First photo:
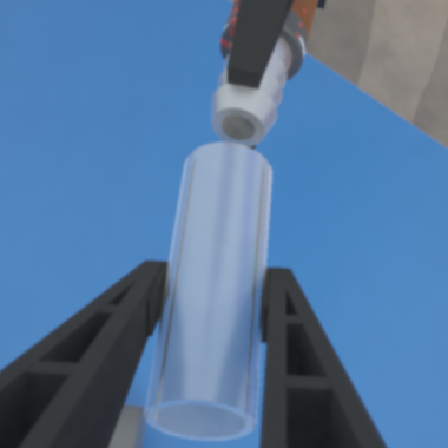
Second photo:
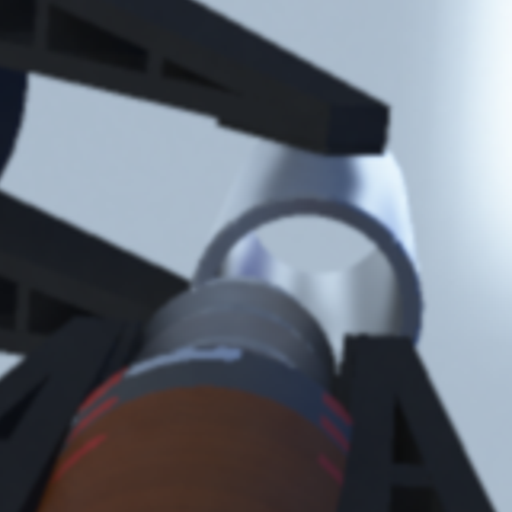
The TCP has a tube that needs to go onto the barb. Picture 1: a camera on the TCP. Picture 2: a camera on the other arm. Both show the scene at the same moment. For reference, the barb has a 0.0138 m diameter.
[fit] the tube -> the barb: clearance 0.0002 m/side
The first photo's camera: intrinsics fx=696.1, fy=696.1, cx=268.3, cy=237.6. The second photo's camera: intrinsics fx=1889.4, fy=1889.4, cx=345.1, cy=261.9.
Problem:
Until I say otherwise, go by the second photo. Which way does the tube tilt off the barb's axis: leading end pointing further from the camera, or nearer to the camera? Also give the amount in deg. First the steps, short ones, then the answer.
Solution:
Leading end at (305,311)
50 mm back along its center line: (319,206)
If it were straight, that would be at (321,137)
The difference has a component of 67.4 px further from the camera
At about 9.71 px/mm, that's 67.4 / 9.71 = 6.9 mm
Its tail end leans asin(6.9 / 50) = 8° that way, so its leading end points nearer to the camera
Answer: 8° nearer
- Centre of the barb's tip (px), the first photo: (238,128)
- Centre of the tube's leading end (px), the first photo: (228,171)
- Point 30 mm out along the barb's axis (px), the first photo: (201,248)
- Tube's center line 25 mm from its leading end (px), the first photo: (216,278)
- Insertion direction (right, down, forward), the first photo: [0.19, -0.79, 0.58]
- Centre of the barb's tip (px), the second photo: (240,348)
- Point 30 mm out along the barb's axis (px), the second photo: (263,220)
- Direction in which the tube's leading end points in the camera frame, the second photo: [-0.01, 0.18, -0.98]
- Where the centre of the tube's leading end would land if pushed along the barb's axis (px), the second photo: (302,350)
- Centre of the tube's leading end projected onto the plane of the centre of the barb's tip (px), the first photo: (236,142)
